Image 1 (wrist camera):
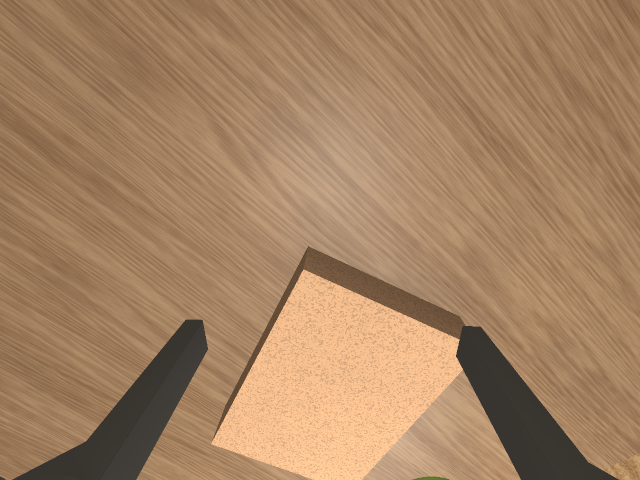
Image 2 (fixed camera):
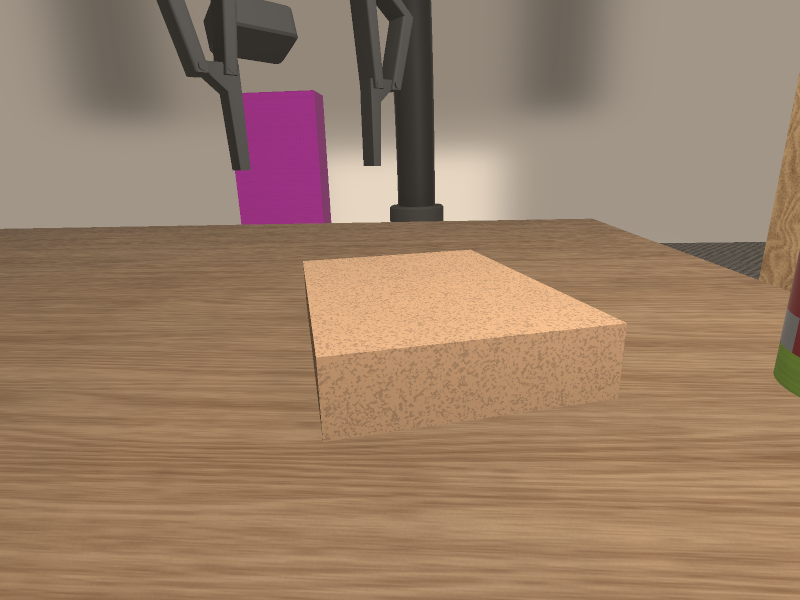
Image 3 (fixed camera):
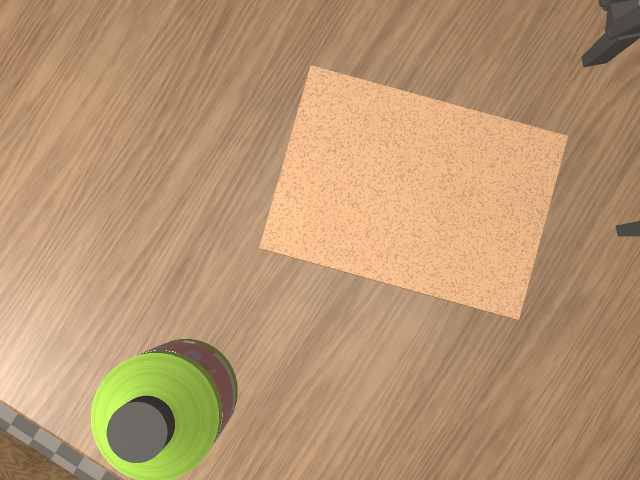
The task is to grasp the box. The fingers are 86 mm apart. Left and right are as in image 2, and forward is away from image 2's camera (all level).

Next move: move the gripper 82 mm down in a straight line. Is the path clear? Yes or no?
Yes
